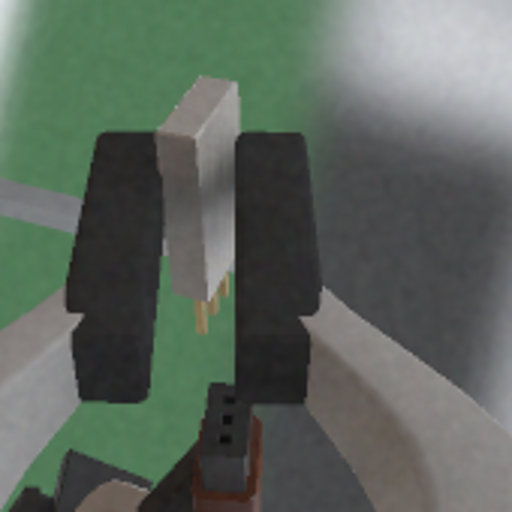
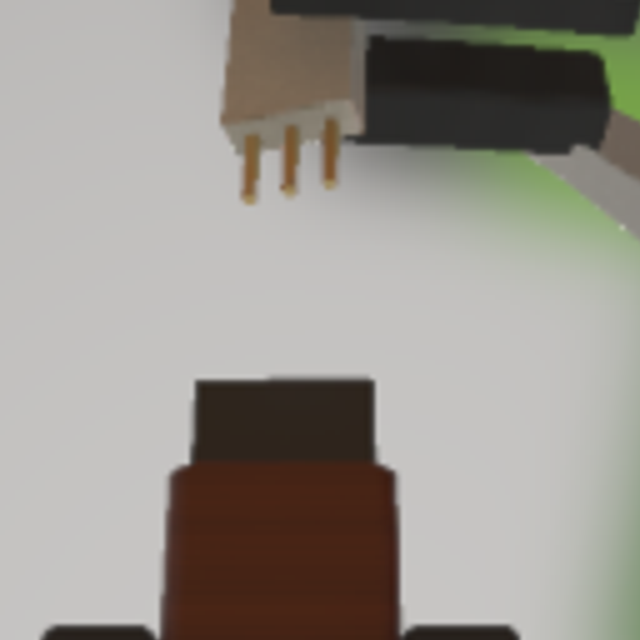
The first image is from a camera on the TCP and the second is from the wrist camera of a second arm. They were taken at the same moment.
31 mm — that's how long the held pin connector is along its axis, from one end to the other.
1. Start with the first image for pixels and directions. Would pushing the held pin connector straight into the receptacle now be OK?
Not yet. Turn the held pin connector 17 degrees counterclockwise, as seen from its tail end. Shift the held pin connector 1 mm right. Then push it straight in.
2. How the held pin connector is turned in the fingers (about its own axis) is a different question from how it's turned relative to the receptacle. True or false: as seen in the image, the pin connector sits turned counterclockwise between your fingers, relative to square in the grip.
False
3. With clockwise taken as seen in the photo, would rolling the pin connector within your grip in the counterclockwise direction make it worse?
No
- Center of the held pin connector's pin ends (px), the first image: (213, 311)
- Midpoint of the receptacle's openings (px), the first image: (226, 419)
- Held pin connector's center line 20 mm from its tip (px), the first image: (203, 185)
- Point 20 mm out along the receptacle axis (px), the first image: (224, 318)
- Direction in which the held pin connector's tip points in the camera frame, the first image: [0.05, 0.75, 0.66]
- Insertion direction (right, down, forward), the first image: [0.03, 0.76, 0.64]
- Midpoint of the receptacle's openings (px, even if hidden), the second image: (285, 404)
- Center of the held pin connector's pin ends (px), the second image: (289, 192)
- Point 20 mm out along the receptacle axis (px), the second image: (289, 212)
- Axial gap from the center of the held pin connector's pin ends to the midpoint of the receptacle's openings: 21 mm
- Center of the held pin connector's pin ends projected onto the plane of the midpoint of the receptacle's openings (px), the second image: (284, 393)
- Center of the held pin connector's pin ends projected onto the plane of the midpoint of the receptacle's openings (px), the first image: (217, 418)
